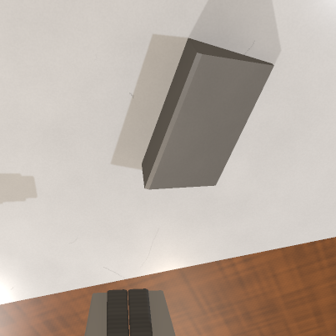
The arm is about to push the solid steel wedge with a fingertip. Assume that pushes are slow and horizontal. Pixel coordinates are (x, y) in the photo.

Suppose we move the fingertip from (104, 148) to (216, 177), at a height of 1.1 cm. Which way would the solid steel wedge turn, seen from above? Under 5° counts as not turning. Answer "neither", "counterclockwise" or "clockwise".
counterclockwise
